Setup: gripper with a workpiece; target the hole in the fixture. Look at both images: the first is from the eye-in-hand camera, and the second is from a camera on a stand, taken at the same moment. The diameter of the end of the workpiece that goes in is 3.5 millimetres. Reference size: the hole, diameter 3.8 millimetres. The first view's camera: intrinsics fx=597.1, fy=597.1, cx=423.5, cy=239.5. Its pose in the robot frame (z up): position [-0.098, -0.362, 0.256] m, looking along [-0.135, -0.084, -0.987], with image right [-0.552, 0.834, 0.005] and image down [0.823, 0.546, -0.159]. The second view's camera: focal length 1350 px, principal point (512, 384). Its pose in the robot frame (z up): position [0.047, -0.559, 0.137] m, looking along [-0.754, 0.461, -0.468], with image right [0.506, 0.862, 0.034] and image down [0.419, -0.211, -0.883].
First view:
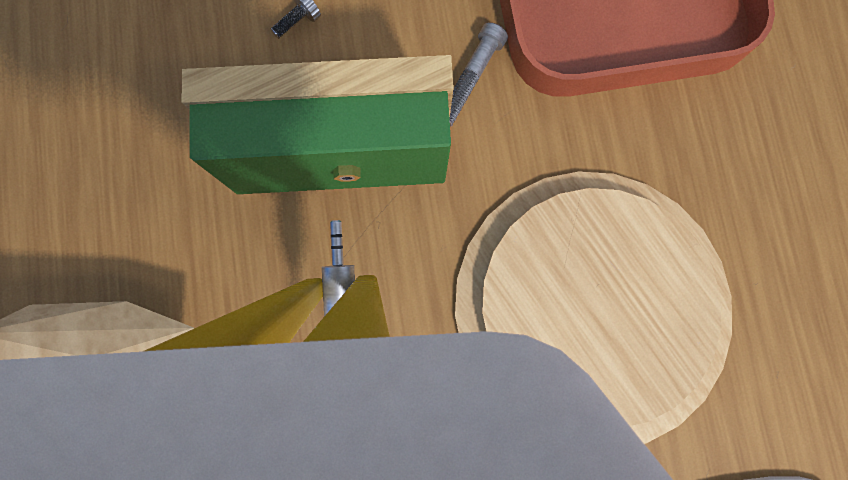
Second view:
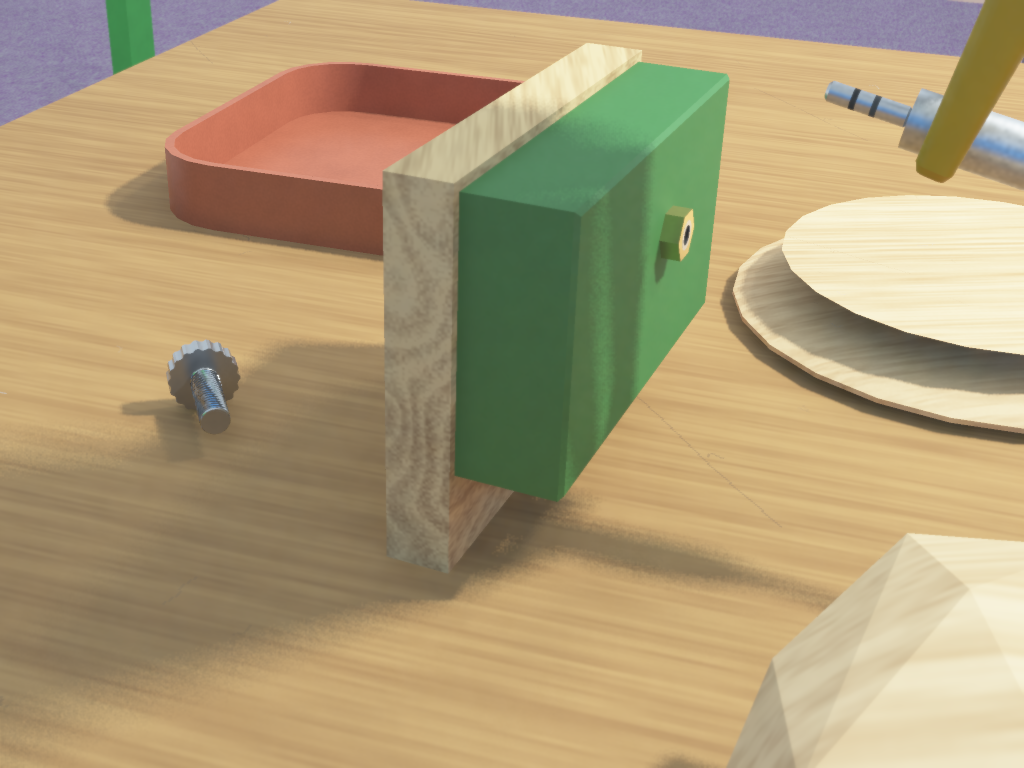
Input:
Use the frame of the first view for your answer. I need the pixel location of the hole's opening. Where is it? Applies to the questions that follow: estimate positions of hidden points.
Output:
(347, 178)

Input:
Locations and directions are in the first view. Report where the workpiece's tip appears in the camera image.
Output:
(335, 220)

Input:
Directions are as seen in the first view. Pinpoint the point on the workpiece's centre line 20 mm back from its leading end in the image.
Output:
(338, 285)

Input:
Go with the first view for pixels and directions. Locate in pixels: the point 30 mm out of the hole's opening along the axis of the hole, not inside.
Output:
(350, 261)

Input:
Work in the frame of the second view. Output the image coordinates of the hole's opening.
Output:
(686, 235)

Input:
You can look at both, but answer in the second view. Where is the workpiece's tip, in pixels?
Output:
(827, 90)

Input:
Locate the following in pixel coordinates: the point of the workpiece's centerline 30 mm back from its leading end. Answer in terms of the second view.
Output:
(1007, 151)

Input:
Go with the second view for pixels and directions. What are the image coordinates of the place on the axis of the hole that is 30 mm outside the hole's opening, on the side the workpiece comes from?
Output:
(854, 265)

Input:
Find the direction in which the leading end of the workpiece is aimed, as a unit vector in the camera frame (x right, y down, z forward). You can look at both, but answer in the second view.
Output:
[-0.90, -0.37, 0.24]

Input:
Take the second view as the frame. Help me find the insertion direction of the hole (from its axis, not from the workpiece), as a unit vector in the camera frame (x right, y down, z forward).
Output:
[-0.92, -0.21, 0.33]

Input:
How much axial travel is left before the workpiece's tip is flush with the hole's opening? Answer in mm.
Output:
21.1 mm

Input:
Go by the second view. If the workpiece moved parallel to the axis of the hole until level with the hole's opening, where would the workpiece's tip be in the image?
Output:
(701, 72)

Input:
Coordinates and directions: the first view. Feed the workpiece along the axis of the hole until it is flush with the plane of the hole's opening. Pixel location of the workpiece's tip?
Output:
(333, 153)

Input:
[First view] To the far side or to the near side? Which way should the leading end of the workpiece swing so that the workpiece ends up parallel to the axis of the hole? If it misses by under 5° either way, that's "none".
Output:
far side

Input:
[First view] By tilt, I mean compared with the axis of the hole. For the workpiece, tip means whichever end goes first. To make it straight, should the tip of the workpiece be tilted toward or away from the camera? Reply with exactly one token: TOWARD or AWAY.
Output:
AWAY

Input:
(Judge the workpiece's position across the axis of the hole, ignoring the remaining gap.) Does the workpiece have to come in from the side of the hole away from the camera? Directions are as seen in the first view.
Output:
No
